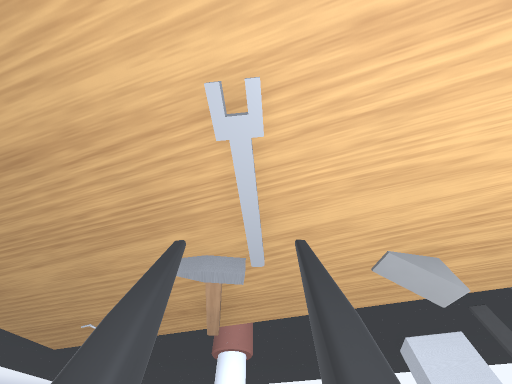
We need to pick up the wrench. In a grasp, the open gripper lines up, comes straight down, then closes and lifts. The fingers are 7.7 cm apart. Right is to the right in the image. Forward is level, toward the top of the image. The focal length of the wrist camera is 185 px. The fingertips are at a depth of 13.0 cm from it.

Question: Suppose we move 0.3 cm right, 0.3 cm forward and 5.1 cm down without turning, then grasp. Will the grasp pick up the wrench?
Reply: No.

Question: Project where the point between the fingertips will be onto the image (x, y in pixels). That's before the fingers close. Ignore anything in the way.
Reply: (246, 196)

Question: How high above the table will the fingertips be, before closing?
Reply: 1.6 cm

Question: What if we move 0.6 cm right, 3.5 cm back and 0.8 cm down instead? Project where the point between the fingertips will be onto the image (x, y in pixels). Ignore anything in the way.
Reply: (249, 263)

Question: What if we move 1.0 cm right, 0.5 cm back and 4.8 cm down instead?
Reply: (255, 205)
